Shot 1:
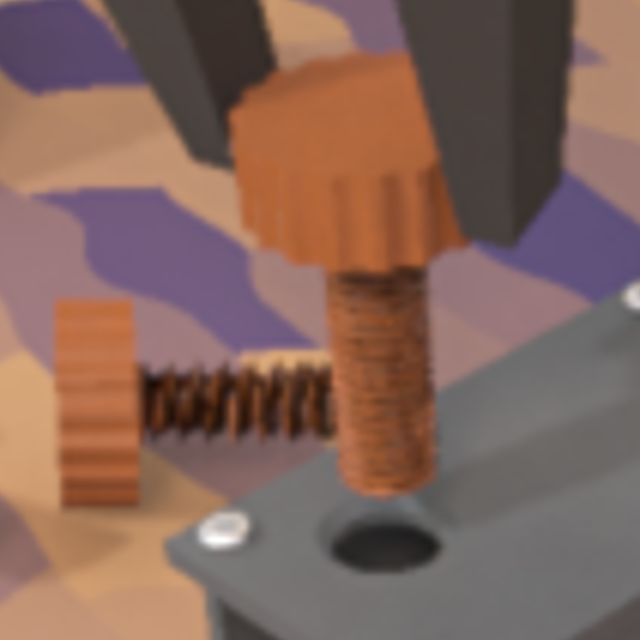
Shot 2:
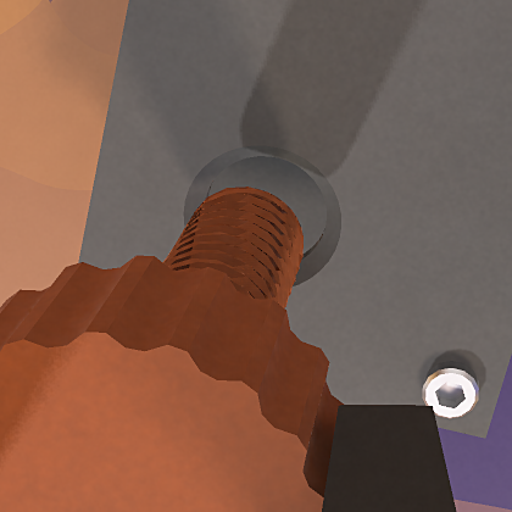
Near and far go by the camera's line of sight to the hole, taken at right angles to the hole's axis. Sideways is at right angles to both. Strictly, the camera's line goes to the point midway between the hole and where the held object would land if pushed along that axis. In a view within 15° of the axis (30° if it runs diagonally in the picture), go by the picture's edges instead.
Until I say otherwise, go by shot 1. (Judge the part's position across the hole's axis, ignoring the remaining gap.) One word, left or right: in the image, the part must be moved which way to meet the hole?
left
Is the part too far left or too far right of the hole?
right
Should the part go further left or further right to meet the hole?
left
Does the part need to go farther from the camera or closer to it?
Closer to the camera, by 1 mm.
